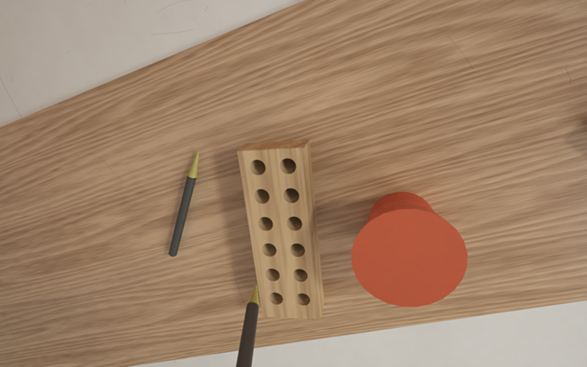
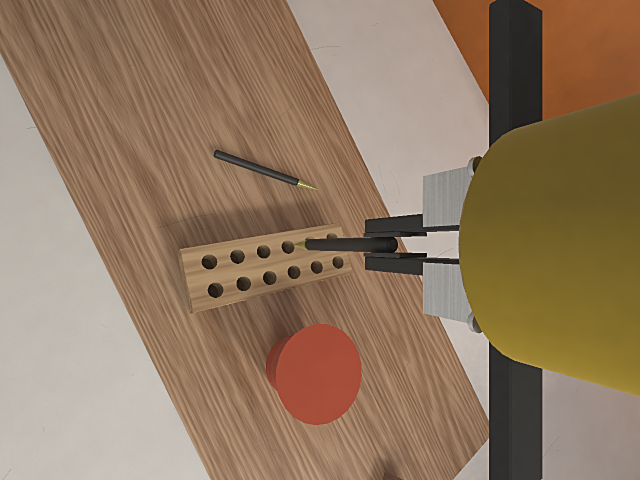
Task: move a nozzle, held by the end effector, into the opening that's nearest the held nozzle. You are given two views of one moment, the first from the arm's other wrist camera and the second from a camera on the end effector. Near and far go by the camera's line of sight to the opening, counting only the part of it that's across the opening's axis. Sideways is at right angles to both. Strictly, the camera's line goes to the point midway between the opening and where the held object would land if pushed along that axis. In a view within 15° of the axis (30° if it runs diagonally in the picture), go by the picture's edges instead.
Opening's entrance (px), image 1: x=269, y=250
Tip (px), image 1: x=256, y=285
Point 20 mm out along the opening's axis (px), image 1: x=260, y=267
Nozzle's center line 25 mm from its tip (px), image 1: x=251, y=316
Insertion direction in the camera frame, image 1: [0.19, -0.34, 0.92]
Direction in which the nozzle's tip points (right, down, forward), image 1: [-0.01, -0.30, 0.95]
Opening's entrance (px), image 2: x=263, y=251
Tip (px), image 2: x=294, y=244
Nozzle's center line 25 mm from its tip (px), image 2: x=316, y=244
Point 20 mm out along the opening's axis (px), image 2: x=273, y=245
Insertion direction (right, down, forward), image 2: [-0.43, 0.20, 0.88]
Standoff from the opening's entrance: 42.4 mm
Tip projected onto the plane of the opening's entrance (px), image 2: x=270, y=257
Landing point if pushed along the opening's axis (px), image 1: x=275, y=244
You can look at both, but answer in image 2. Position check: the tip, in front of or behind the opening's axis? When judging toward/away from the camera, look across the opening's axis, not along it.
Behind
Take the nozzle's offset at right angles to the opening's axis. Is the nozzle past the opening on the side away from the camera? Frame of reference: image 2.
Yes
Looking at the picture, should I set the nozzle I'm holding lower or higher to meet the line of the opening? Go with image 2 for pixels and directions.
higher
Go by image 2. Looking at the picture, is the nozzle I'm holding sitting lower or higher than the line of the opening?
lower
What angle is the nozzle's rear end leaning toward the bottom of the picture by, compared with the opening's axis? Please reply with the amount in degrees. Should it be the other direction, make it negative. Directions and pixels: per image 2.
12
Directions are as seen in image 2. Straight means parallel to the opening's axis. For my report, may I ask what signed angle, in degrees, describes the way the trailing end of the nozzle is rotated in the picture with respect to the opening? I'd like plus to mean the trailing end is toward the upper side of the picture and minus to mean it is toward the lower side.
-12°
